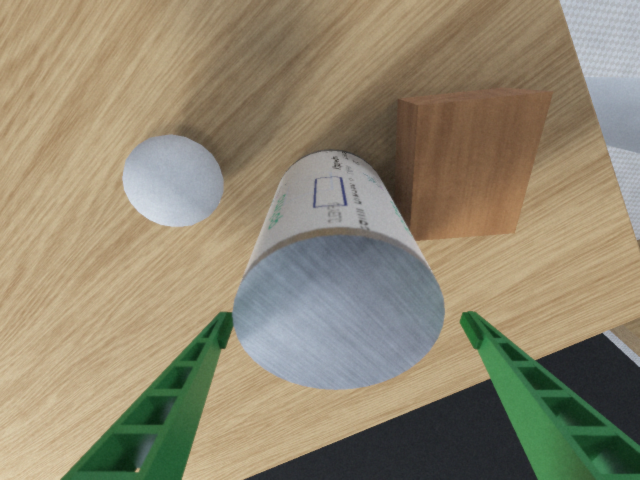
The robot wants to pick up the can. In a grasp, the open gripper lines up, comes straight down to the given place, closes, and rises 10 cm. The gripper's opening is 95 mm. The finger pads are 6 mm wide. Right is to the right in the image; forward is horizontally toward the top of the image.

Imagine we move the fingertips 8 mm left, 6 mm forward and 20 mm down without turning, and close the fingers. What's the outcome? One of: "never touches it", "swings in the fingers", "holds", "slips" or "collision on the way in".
holds
